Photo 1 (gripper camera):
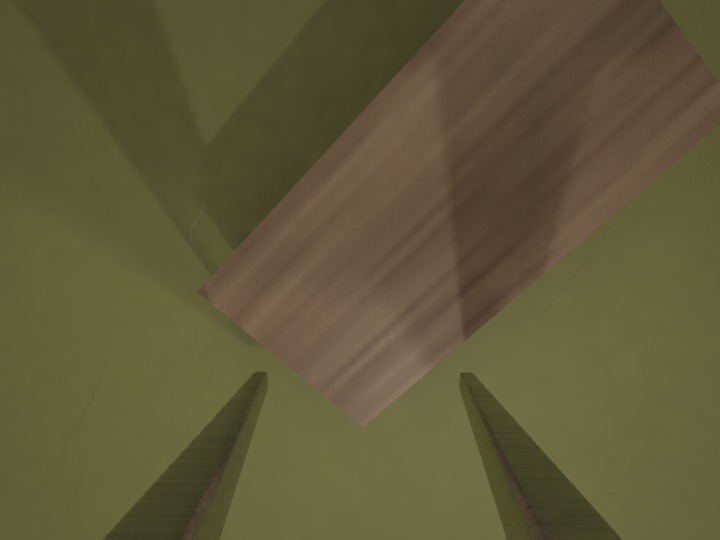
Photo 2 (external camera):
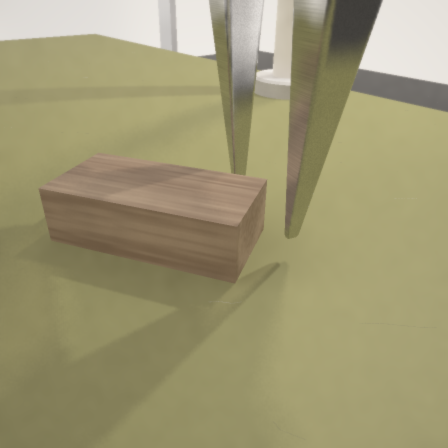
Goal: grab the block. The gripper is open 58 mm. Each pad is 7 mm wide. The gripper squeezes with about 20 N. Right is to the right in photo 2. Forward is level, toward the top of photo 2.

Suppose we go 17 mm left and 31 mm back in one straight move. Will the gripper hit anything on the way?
Yes
